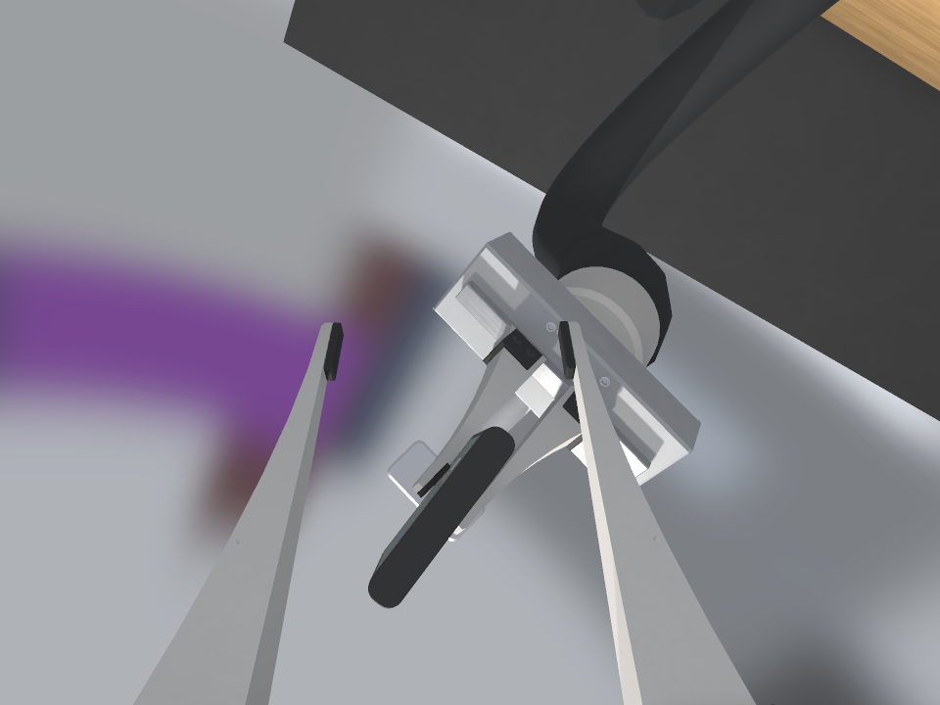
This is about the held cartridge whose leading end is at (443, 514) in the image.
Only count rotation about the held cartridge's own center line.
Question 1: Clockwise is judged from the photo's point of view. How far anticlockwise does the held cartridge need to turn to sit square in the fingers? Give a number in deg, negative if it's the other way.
-8
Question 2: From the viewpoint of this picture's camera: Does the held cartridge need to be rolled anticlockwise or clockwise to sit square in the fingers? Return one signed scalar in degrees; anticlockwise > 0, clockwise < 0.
-8
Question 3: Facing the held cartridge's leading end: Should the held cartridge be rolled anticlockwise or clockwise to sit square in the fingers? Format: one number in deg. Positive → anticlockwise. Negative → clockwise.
-8
